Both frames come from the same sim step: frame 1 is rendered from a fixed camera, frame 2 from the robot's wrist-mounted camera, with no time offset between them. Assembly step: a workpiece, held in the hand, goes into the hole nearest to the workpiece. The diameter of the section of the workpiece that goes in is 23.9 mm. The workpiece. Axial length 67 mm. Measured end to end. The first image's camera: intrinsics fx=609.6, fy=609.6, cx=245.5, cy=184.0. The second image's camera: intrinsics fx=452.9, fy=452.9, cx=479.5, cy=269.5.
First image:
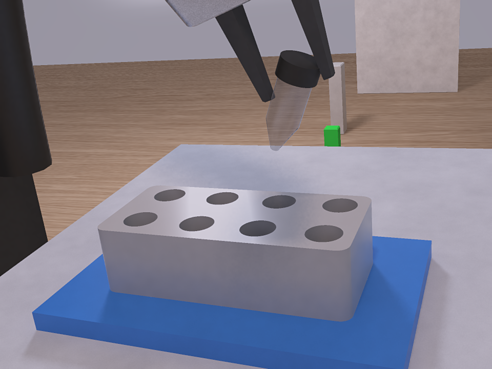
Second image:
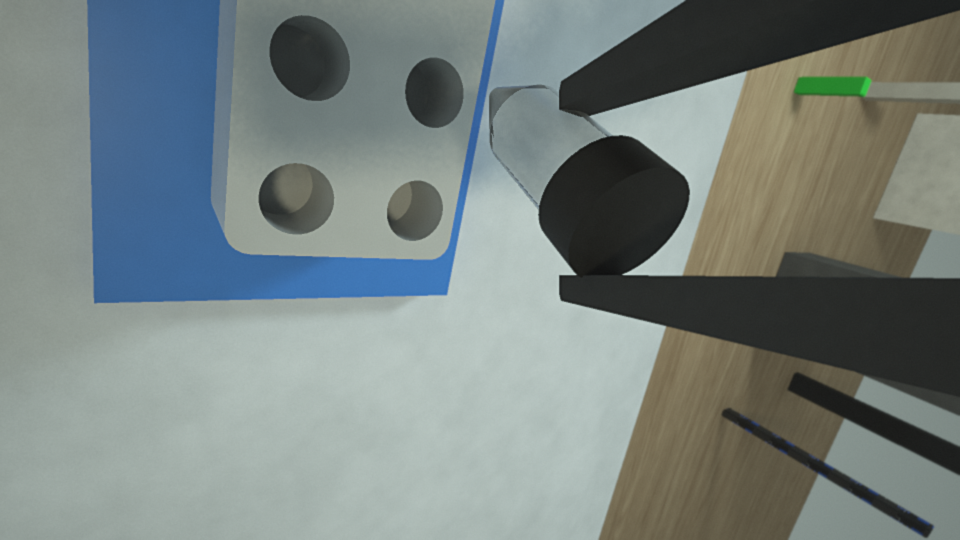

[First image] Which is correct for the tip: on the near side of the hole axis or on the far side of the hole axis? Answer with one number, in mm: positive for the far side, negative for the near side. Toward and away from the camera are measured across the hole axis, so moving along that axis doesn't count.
0
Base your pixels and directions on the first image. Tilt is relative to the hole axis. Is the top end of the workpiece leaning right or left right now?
Right
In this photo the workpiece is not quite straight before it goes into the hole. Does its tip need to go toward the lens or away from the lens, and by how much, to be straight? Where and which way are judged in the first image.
Toward the lens, 12°
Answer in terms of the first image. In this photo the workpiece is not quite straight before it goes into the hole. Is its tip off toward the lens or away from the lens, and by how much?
Away from the lens, 12°
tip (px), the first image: (274, 148)
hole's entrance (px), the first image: (278, 201)
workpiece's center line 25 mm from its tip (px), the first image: (284, 117)
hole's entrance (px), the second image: (435, 93)
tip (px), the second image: (497, 96)
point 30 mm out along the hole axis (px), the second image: (479, 96)
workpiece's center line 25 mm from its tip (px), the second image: (535, 134)
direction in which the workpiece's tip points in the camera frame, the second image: [-0.38, -0.66, 0.65]
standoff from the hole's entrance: 40 mm
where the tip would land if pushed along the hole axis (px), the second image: (435, 93)
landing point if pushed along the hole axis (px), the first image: (278, 201)
